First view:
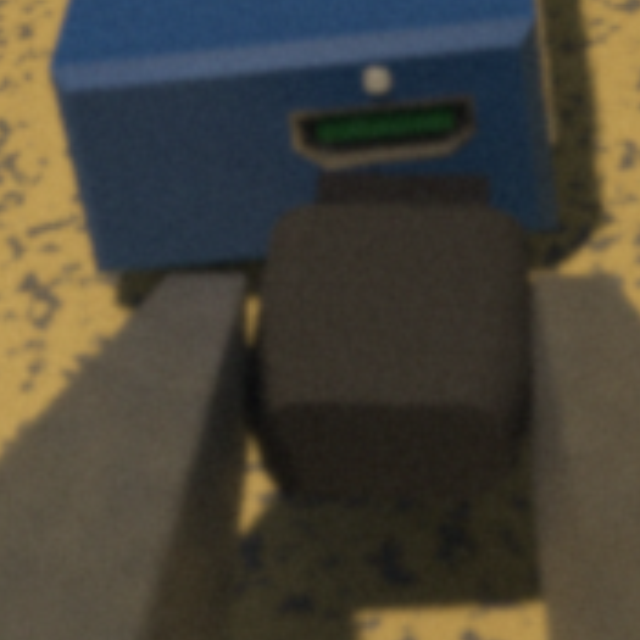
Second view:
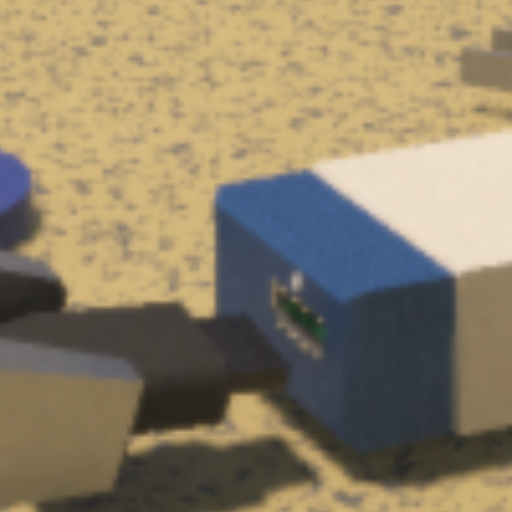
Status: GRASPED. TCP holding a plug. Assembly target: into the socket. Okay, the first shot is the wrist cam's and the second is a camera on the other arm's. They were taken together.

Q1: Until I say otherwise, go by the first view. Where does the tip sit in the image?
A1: (404, 195)
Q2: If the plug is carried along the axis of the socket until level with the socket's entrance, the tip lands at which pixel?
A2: (405, 161)
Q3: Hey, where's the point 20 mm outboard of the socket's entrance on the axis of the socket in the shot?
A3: (381, 280)
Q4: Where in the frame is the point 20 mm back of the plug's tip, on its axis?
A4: (393, 333)
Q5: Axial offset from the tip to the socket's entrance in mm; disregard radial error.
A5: 5.0 mm
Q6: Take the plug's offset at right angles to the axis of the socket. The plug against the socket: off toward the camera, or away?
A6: away
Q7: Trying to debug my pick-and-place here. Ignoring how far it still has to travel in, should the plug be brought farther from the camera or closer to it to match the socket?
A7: Closer
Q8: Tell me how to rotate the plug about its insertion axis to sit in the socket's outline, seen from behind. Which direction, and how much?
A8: Counterclockwise, 7 degrees
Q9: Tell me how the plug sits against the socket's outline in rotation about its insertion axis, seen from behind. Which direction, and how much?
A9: Clockwise, 7 degrees
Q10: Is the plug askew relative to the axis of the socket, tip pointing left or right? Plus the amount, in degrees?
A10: 2 degrees right
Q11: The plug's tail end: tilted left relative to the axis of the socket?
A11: yes
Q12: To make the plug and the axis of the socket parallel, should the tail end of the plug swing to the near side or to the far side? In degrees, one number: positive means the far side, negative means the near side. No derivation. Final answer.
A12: +5
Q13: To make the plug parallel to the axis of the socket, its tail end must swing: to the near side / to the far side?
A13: far side
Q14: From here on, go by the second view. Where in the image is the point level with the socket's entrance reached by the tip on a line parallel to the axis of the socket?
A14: (303, 347)
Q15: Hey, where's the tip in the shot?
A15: (267, 355)
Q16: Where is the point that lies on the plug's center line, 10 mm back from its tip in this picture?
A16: (192, 362)
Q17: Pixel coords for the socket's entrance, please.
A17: (298, 321)
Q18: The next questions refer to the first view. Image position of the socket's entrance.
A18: (385, 132)
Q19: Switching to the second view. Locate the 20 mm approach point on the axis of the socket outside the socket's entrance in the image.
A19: (151, 351)
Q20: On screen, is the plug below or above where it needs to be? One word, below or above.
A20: below
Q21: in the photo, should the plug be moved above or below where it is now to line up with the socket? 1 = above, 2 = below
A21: 1
